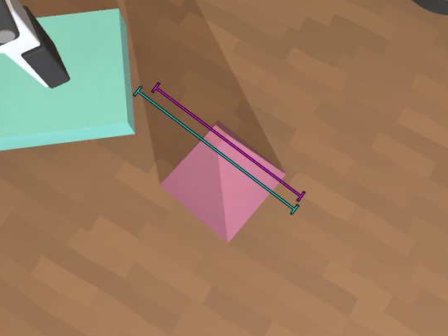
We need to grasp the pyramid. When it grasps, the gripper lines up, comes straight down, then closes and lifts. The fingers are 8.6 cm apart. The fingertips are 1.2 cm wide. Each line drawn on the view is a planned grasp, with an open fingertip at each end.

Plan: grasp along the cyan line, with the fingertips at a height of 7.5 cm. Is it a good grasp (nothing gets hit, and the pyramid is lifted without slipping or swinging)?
Yes
